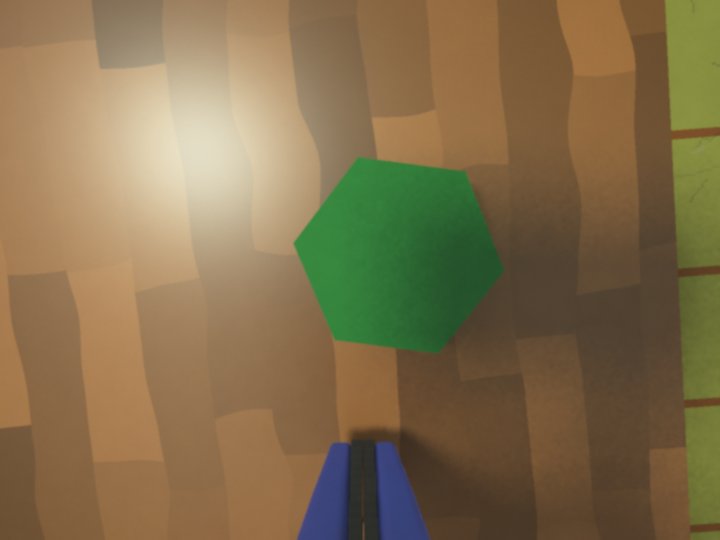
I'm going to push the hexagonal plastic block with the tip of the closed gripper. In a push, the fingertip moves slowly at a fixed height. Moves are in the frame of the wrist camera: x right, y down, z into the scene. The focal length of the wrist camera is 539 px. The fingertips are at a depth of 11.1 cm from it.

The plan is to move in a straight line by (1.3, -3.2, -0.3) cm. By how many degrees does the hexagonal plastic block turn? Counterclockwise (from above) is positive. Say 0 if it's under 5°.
17

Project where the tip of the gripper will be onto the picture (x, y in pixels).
(425, 320)
